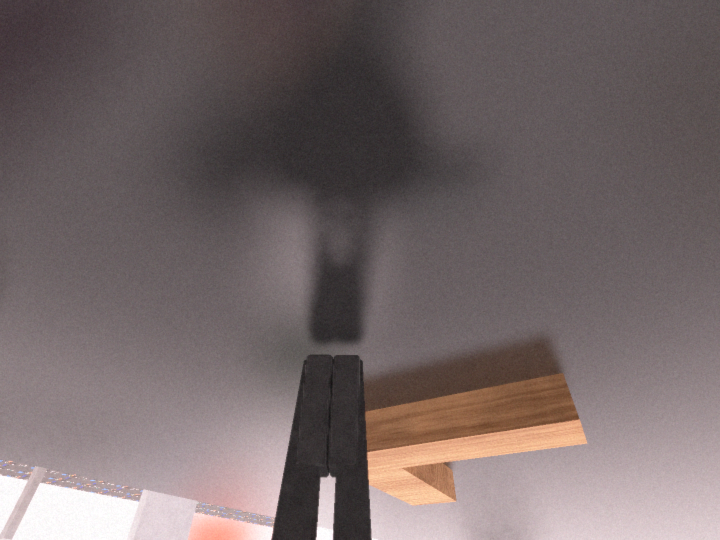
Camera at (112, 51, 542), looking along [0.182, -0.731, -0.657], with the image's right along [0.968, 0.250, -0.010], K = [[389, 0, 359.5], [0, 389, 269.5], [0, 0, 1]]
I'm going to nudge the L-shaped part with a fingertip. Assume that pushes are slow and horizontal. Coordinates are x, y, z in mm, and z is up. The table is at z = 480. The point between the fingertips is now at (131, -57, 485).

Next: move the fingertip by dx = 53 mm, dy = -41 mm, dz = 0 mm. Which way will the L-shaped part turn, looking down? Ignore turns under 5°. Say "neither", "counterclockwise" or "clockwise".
clockwise

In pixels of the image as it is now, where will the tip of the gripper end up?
(440, 426)

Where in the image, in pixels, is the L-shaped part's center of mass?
(423, 451)

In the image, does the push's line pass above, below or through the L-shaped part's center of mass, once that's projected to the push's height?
Above it
